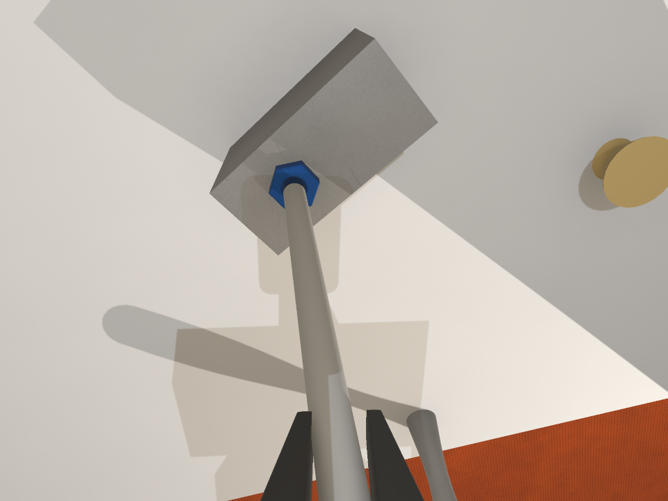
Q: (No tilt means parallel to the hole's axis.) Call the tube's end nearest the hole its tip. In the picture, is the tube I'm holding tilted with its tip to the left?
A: Yes

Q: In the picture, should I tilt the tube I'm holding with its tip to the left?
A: No

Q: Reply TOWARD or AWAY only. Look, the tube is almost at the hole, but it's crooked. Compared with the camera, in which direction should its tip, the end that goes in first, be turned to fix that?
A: AWAY

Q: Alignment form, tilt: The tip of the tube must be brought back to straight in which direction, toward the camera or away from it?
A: The tip must be brought back 3° away from the camera.

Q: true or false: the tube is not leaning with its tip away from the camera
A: true

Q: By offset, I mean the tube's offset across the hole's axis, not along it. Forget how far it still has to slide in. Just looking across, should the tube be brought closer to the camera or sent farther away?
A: closer

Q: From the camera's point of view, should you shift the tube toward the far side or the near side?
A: The near side
